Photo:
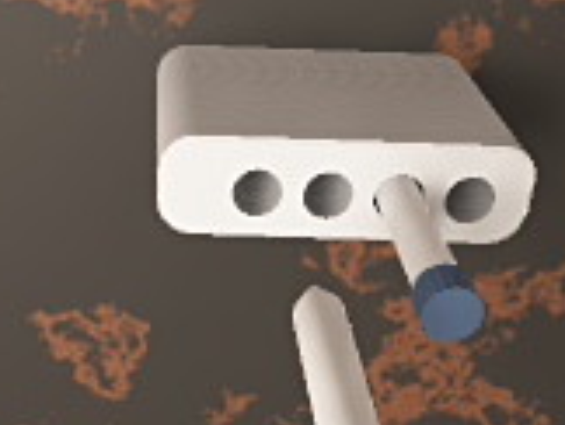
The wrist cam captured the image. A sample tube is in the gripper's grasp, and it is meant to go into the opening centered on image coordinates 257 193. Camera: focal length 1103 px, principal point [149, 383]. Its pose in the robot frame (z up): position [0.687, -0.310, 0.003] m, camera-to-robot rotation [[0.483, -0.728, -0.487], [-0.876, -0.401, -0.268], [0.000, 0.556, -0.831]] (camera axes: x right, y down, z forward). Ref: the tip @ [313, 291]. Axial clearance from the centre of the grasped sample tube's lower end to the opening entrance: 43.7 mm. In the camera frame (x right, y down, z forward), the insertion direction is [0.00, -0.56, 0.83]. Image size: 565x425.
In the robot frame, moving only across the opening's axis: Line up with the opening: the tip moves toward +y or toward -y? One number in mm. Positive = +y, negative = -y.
5.3

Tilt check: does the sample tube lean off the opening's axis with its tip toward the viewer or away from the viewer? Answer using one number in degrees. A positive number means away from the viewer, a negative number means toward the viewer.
0

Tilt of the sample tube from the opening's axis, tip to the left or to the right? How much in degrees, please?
0 degrees

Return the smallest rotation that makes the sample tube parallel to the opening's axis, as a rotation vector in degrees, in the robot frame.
[0, 0, 0]

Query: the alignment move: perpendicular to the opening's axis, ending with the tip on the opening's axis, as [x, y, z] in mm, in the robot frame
[-3.6, 5.3, 0.0]

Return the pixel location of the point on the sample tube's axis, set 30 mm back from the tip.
[336, 385]

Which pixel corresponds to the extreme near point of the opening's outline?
[251, 170]

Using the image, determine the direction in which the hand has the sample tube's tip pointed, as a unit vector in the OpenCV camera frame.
[0.00, -0.56, 0.83]

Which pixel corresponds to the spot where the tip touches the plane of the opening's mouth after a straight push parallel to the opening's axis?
[287, 190]
